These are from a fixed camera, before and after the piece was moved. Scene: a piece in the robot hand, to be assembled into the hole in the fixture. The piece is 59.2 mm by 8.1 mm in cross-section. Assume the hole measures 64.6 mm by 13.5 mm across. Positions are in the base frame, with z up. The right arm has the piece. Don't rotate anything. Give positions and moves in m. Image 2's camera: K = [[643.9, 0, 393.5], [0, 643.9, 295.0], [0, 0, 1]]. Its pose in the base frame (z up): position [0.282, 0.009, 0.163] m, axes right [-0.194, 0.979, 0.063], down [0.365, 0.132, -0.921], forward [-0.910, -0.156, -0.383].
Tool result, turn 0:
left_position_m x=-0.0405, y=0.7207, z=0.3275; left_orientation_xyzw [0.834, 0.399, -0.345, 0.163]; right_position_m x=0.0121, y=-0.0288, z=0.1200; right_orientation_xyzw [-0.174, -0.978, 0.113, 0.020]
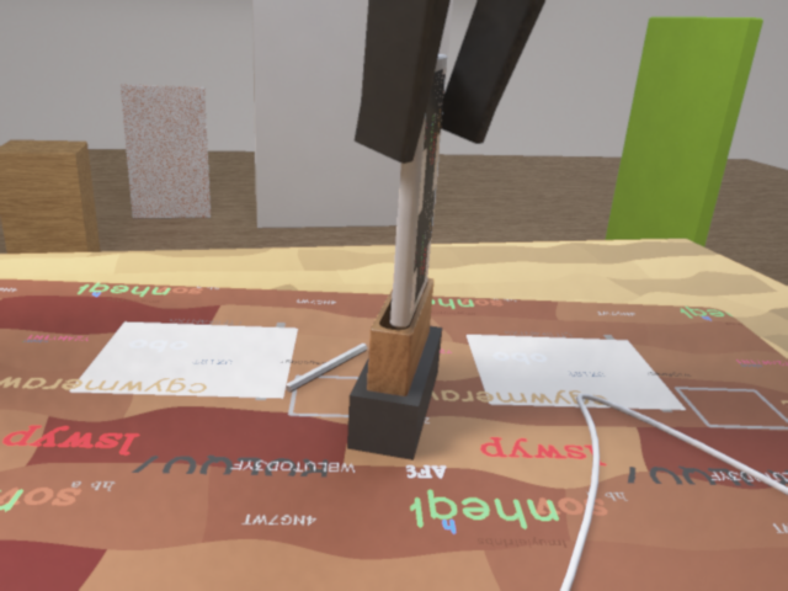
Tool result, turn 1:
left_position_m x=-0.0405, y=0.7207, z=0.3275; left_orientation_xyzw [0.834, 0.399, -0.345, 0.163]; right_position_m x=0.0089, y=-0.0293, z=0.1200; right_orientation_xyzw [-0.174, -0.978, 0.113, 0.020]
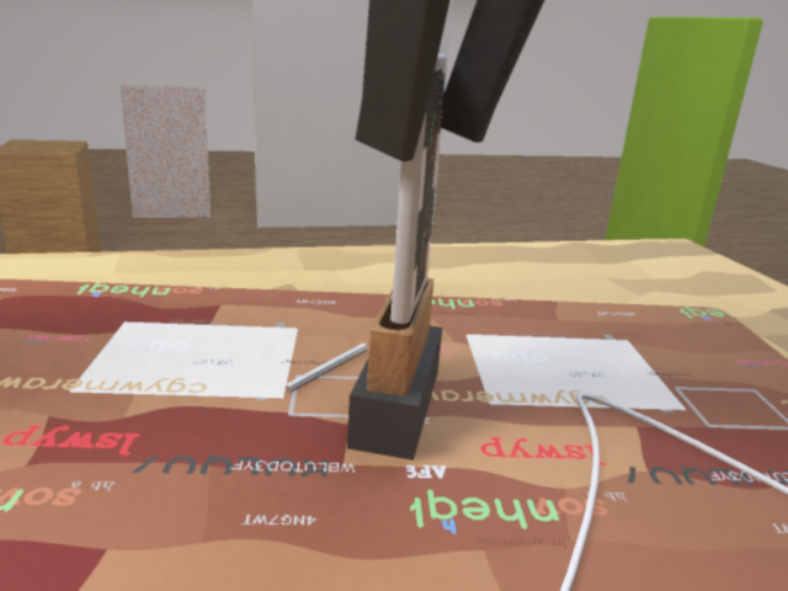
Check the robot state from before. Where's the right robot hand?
x=0.0089, y=-0.0293, z=0.1200

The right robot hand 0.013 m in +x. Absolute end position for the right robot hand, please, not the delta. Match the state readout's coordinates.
x=0.0219, y=-0.0293, z=0.1200

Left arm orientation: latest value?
[0.834, 0.399, -0.345, 0.163]
